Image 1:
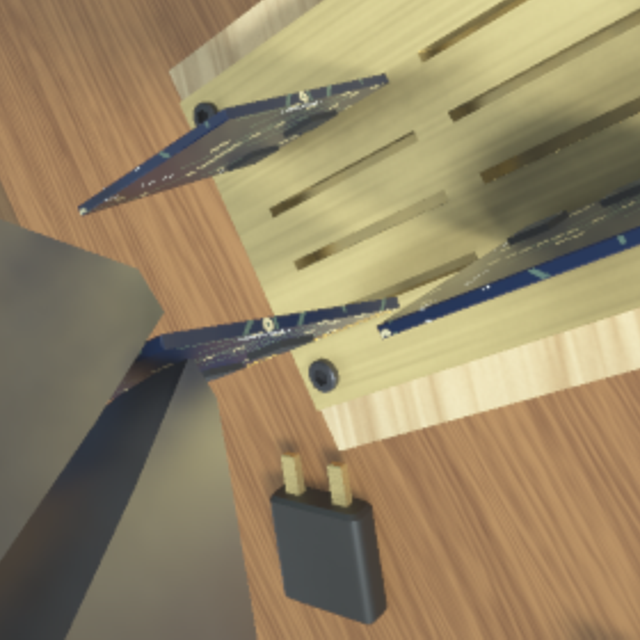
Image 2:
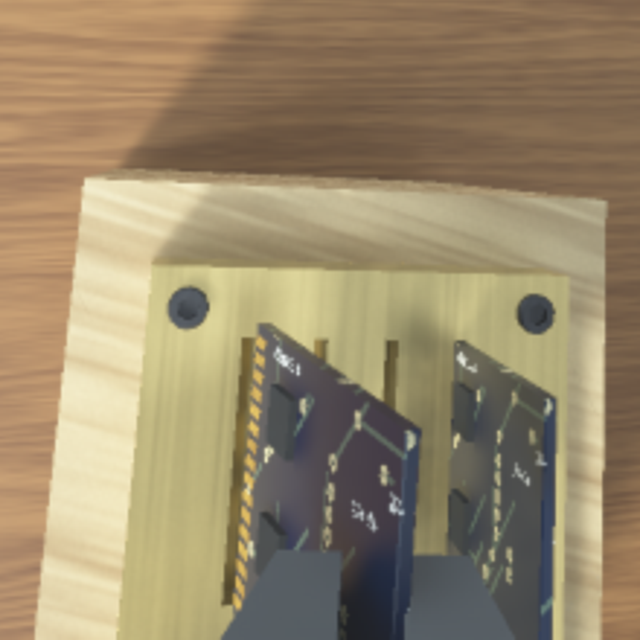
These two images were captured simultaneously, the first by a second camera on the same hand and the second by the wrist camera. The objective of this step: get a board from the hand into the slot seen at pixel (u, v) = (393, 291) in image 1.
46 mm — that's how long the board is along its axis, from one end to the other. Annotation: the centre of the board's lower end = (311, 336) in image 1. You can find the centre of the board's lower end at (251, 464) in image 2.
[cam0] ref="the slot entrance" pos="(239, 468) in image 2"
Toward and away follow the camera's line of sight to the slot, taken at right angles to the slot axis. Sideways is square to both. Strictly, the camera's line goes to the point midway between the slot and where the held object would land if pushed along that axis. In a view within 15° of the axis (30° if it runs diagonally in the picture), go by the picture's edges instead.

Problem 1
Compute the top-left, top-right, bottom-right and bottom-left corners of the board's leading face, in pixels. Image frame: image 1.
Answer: (233, 361), (397, 296), (401, 307), (236, 371)

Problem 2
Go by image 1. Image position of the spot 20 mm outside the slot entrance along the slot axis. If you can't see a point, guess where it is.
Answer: (325, 332)

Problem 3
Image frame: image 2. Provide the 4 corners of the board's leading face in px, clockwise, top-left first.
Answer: (257, 322), (269, 322), (244, 611), (232, 613)

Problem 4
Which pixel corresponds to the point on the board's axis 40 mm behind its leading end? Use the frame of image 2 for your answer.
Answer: (376, 607)

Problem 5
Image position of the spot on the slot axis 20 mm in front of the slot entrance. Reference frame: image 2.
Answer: (250, 513)

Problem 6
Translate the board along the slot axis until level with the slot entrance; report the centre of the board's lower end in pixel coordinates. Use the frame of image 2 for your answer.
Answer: (241, 430)

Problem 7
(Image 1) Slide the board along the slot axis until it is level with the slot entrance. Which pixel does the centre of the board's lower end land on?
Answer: (371, 300)

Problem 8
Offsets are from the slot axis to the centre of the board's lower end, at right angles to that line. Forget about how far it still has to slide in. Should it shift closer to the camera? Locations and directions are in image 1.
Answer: Yes

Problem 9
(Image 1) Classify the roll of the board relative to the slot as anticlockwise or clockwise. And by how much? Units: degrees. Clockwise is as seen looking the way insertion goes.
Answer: 0 deg
